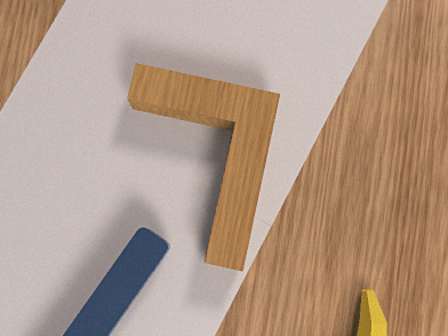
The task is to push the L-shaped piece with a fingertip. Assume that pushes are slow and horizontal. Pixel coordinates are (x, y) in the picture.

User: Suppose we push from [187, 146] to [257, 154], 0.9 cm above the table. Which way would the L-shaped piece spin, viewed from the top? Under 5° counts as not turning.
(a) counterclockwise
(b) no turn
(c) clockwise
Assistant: b
